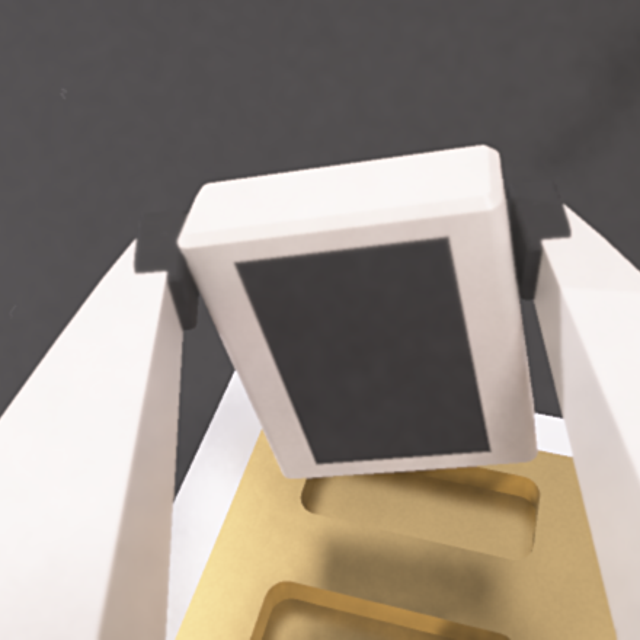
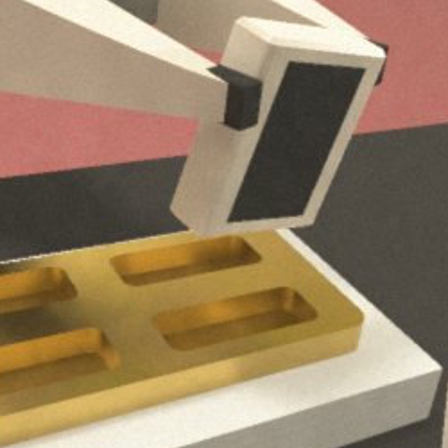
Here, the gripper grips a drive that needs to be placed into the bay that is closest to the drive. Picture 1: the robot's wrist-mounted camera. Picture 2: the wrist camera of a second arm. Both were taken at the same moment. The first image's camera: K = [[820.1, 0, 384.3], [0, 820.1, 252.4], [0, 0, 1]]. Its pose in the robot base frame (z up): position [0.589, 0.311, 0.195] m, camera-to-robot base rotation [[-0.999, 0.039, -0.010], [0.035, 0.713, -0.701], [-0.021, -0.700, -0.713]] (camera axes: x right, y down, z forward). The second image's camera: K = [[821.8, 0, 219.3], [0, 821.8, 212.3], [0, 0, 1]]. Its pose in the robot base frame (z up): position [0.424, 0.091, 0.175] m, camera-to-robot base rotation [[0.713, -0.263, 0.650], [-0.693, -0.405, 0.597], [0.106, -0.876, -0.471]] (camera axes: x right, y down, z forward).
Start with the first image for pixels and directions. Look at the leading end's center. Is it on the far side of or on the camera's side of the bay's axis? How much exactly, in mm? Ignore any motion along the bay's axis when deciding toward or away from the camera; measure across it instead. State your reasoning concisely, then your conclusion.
The first image: leading end at (409,440), bay at (420,494)
The second image: leading end at (243,219), bay at (236,316)
Let g be the gap along the axis, d the offset away from the first image's camera, and s the offset to the right in the first image
s ≈ -2.3 mm
In the first image it looks 9.6 mm out along the axis: 0.47 g + 0.88 d + 0.01 s = 9.6
In the second image it looks 28.1 mm out along the axis: 0.82 g - 0.4 d - 0.41 s = 28.1
Solving: g = 30.5 mm, d = -5.4 mm
Answer: 5.4 mm to the camera's side

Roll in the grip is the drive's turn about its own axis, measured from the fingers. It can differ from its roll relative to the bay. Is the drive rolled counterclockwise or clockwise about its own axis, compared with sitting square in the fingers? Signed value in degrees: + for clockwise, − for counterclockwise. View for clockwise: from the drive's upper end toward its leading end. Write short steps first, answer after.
Across its leading end, its midline runs from (296,449) to (528,431)
Square in the fingers, that would run from (294,464) to (525,416)
So it's rolled about 9° clockwise
Answer: +9

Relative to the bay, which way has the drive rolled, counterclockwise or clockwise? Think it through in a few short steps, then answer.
Across its leading end, its midline runs from (296,449) to (528,431)
Matched to the bay, that would run from (301,431) to (527,450)
So it's rolled about 11° counterclockwise
Answer: Counterclockwise

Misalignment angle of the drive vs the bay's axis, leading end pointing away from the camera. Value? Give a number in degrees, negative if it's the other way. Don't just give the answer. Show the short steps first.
Leading end at (409,440)
50 mm back along its center line: (348,230)
If it were straight, that would be at (409,253)
The difference has a component of 29.1 px away from the camera
At about 4.8 px/mm, that's 29.1 / 4.8 = 6.1 mm
Its upper end leans asin(6.1 / 50) = 7° that way, so its leading end points towards the camera
Answer: -7
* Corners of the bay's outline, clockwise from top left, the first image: (322,433), (542,480), (531,564), (295,509)
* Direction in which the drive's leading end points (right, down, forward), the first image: [0.20, 0.77, 0.60]
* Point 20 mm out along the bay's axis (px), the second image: (244,260)
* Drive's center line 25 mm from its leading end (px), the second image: (273,143)
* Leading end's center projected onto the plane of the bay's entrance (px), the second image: (231,305)
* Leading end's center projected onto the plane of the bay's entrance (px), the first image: (409,517)

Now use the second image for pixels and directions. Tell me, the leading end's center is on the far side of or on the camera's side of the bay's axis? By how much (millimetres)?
5.4 mm to the far side

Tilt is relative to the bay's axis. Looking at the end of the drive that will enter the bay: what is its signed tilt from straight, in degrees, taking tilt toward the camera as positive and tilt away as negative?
3°

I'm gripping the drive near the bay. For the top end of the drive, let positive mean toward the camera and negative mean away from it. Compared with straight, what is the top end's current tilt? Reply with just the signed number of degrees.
-3

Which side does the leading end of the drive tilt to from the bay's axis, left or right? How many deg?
13° left

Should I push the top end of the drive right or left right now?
Left
